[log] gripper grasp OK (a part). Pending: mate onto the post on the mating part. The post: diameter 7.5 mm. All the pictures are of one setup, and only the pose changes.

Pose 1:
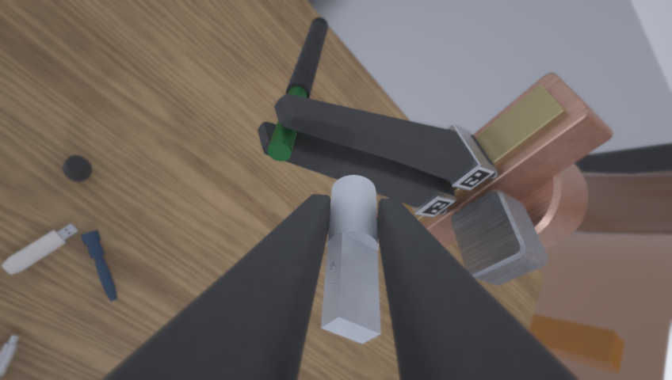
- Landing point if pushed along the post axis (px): (353, 189)

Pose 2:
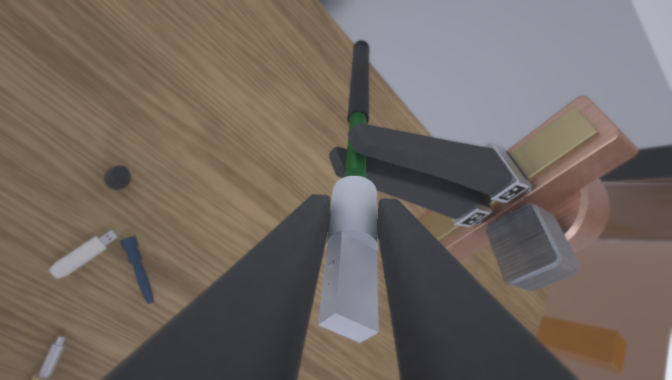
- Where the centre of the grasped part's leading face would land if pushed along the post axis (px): (355, 175)

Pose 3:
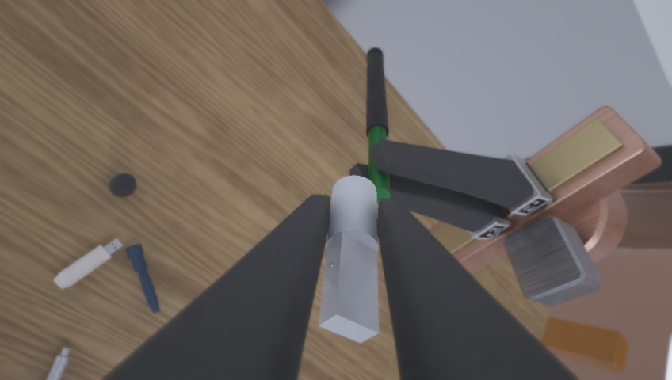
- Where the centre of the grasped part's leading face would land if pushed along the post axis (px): (354, 190)

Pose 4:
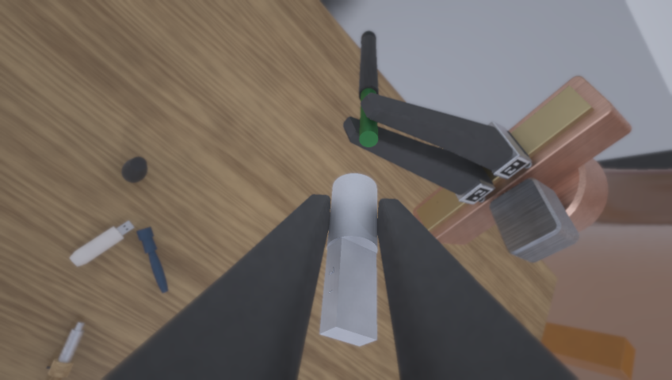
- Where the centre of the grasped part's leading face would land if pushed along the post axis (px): (356, 143)

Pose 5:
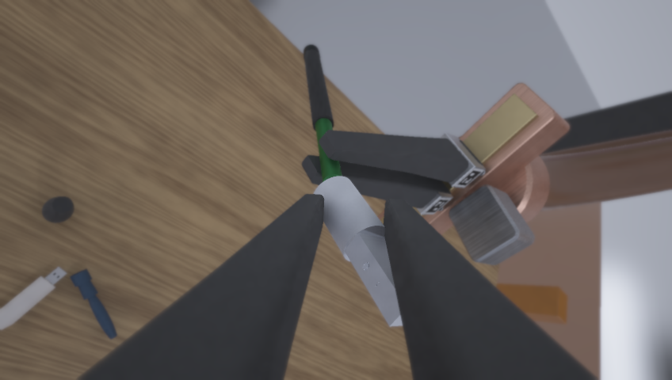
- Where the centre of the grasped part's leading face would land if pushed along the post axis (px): (329, 172)

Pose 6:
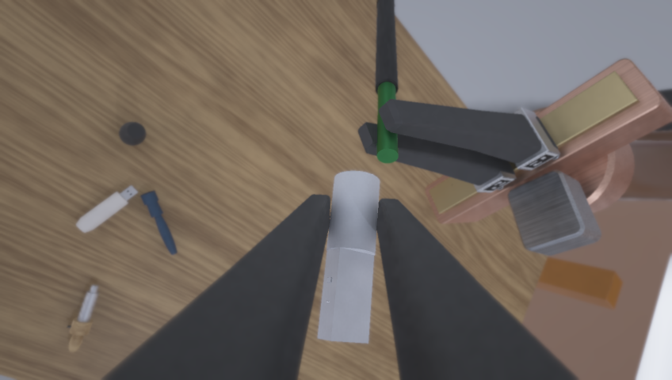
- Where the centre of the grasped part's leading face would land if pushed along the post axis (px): (358, 153)

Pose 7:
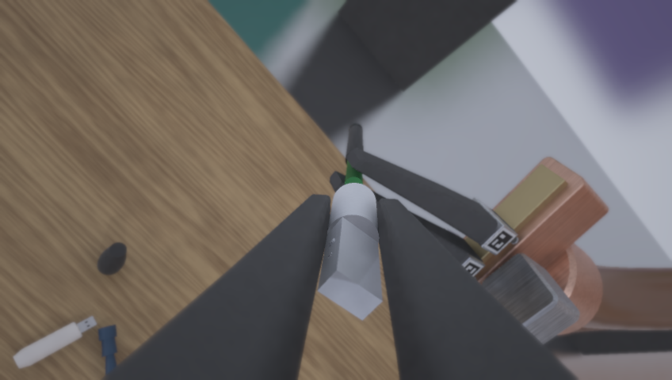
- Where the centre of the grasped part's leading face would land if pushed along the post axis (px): (354, 182)

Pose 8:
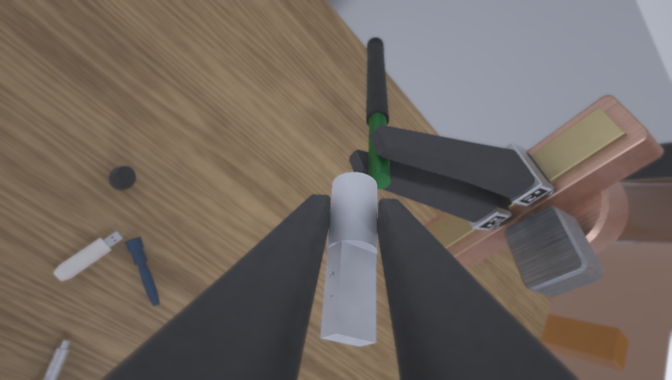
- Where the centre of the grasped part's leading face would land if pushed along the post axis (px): (355, 179)
